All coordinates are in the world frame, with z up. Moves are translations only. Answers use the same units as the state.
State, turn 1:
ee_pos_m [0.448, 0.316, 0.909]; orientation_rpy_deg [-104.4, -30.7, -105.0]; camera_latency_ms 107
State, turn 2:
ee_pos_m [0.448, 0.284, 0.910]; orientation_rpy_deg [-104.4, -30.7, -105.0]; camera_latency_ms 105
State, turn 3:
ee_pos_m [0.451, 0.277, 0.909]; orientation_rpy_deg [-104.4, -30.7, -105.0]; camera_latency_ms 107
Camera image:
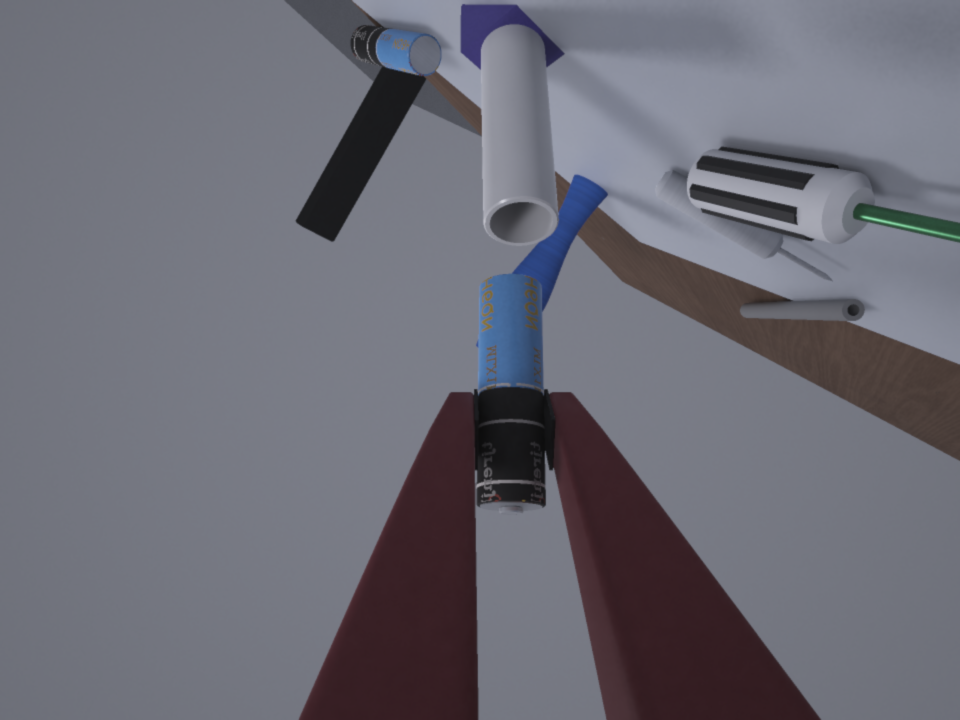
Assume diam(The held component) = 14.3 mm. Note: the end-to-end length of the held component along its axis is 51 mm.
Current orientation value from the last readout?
[-104.4, -30.7, -105.0]
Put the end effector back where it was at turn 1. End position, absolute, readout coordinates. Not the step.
[0.448, 0.316, 0.909]
